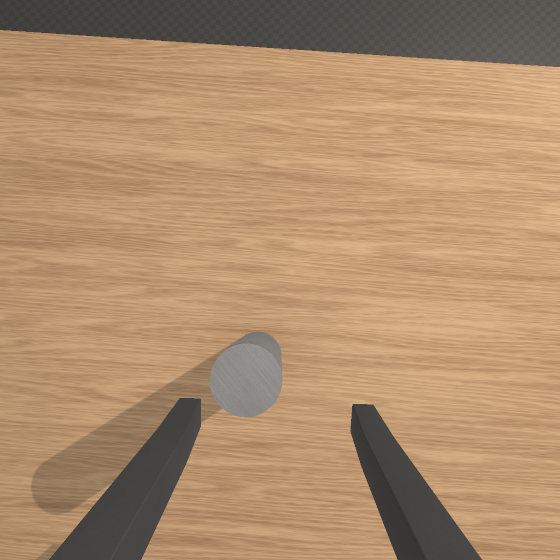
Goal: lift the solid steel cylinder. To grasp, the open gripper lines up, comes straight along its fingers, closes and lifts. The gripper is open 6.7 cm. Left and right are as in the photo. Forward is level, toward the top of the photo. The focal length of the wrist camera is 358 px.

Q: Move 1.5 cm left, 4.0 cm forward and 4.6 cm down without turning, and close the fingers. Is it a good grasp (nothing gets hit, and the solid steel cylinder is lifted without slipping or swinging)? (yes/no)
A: no

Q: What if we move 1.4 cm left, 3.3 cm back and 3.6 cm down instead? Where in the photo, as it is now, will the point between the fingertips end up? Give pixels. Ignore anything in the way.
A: [250, 457]

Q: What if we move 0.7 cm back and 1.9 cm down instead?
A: [276, 417]

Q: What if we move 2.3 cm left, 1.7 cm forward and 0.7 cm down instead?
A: [226, 373]

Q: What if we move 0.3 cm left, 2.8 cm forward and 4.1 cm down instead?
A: [271, 343]
